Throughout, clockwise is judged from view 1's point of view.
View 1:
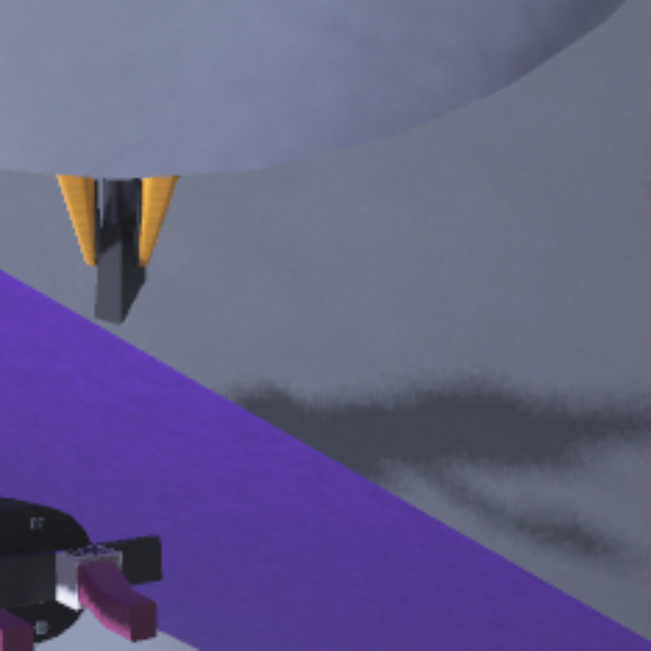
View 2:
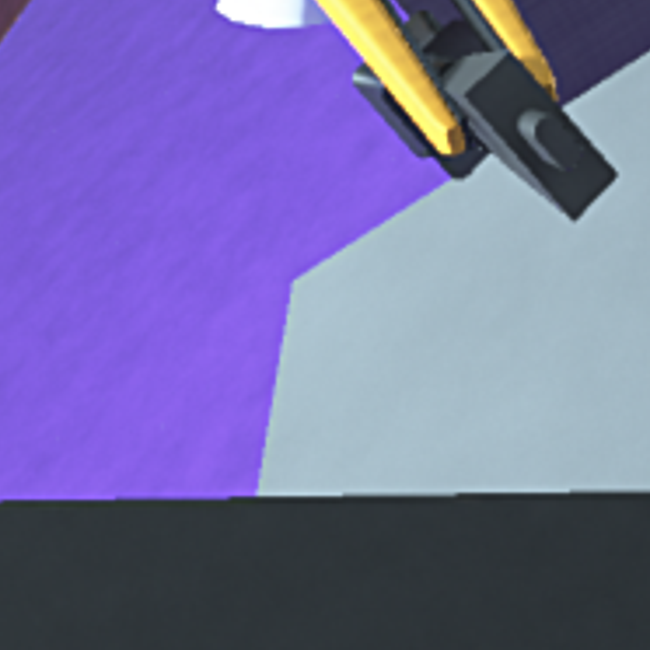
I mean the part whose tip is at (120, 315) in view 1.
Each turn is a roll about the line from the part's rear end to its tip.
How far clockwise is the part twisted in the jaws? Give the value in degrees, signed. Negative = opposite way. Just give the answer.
21
